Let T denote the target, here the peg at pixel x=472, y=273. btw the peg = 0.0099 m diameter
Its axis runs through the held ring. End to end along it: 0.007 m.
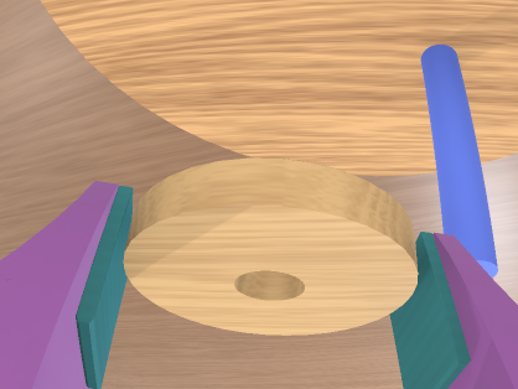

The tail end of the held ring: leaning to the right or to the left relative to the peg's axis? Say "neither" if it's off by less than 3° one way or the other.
neither
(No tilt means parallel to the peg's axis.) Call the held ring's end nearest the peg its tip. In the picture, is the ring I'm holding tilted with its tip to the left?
Yes
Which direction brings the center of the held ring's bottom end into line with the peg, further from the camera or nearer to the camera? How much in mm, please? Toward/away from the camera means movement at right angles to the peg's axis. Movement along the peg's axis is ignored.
Further, 16 mm
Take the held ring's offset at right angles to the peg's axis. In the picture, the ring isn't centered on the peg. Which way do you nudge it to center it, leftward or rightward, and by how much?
Rightward, 35 mm
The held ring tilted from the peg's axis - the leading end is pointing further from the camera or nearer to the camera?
Nearer
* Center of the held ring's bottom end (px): (272, 245)
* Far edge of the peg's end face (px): (468, 285)
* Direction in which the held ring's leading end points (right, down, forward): [0.06, -0.84, 0.53]
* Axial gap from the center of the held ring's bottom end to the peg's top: 3 mm
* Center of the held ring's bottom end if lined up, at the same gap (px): (474, 287)
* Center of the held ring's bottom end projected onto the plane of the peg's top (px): (273, 230)
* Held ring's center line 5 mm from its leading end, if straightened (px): (269, 271)
